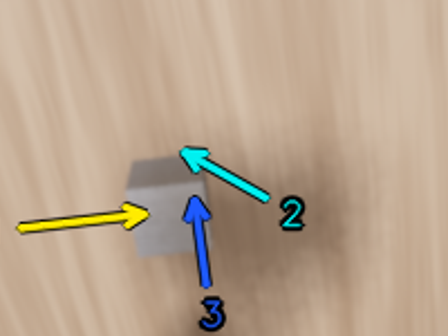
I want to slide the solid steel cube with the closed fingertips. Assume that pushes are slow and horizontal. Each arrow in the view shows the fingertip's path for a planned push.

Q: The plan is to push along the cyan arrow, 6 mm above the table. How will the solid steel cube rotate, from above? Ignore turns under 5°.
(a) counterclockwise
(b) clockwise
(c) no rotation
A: a
